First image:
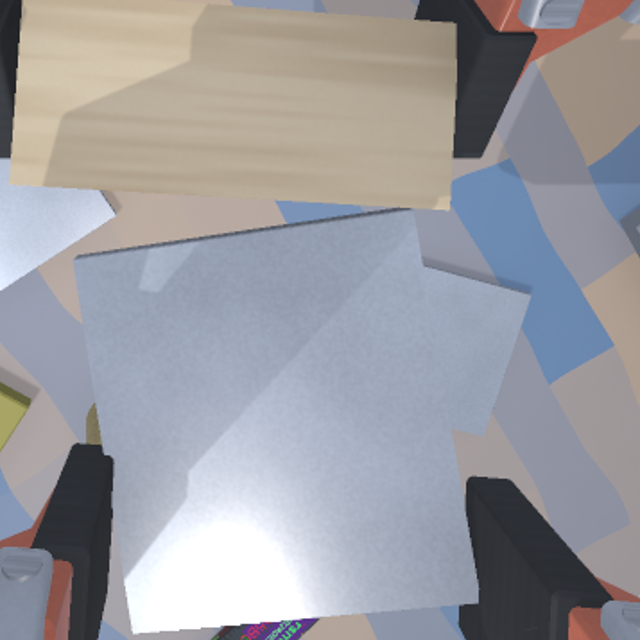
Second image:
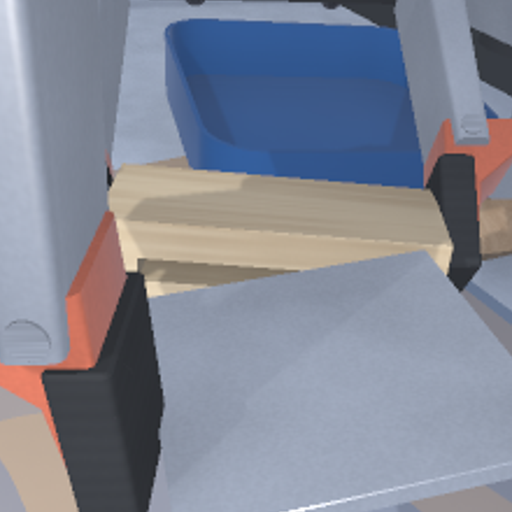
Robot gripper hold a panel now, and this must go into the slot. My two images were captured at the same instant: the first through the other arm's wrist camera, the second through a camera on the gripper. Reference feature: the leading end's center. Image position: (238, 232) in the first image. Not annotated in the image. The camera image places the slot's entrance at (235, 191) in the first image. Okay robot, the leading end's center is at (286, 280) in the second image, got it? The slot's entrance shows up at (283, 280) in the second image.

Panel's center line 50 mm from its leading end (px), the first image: (290, 543)
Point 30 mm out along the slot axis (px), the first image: (224, 373)
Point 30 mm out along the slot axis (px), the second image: (281, 364)
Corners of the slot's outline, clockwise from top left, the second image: (136, 258), (427, 280), (422, 301), (138, 280)
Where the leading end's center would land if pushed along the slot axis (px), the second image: (286, 265)
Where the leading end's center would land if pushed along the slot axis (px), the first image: (240, 193)

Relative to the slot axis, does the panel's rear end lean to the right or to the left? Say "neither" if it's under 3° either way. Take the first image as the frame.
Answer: Right

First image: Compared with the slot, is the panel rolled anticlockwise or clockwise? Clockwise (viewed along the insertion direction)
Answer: Anticlockwise

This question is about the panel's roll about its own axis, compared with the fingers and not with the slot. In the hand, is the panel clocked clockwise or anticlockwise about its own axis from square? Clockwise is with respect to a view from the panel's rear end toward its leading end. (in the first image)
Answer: Anticlockwise

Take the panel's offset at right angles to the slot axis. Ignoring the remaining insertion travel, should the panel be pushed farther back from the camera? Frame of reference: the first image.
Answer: Yes.

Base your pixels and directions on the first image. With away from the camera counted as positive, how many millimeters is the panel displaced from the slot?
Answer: -3 mm

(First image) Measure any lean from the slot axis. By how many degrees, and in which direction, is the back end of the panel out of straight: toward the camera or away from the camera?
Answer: 2°, away from the camera

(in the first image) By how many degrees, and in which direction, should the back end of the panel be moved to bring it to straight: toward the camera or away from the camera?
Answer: 2°, toward the camera
